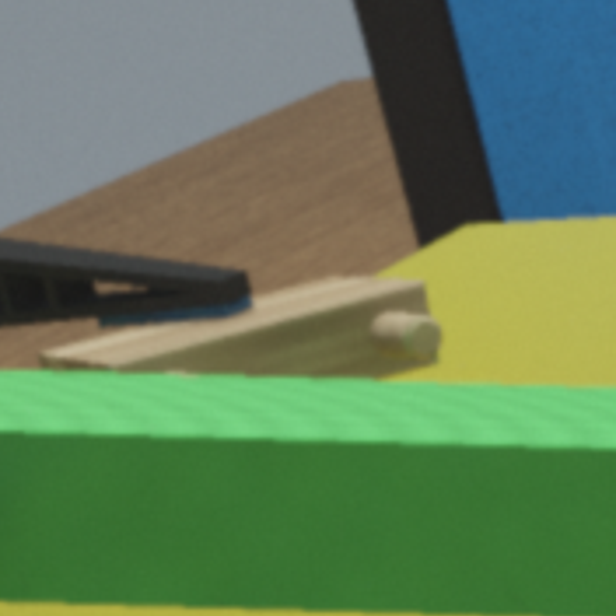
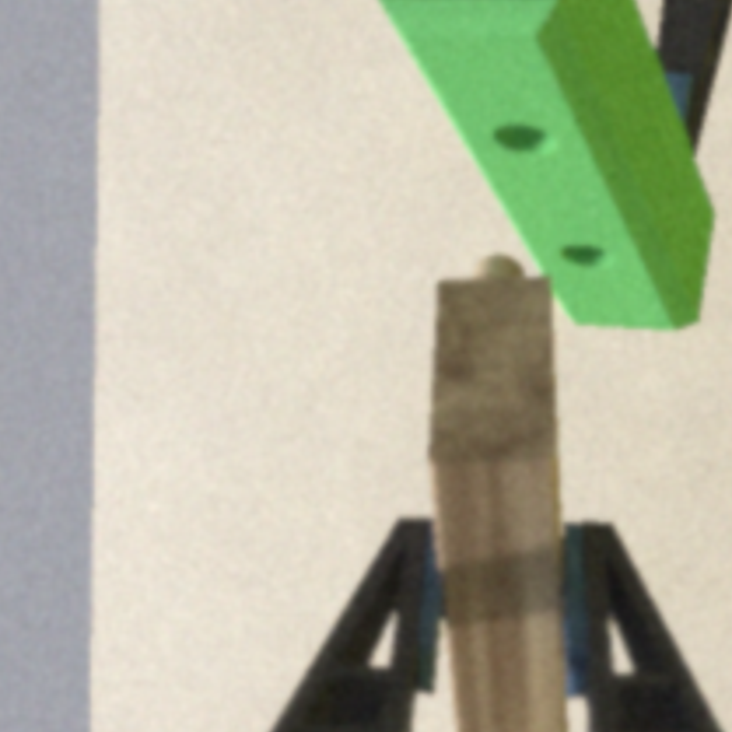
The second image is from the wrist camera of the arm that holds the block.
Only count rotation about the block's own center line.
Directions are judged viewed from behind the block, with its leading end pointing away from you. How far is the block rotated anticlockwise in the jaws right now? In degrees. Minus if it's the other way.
4
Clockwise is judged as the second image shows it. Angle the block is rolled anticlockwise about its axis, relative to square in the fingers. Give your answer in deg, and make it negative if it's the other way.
4
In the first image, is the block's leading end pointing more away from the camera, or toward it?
Toward
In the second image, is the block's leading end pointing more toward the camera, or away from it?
Away
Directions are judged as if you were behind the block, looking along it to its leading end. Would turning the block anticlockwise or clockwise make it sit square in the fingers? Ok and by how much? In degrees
4° clockwise
